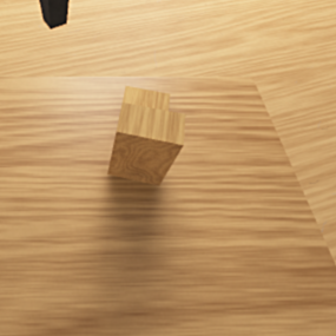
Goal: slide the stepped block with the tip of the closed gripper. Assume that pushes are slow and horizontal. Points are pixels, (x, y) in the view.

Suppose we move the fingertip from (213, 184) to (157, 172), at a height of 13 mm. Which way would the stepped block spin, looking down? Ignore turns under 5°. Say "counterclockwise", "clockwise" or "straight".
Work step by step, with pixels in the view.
In the view, it goes mostly left.
The center of mass is at (142, 139). Projected to the push's height, it's at (139, 147).
The push's line passes below the center of mass.
Pushing left, below the center of mass, turns it clockwise.
Answer: clockwise
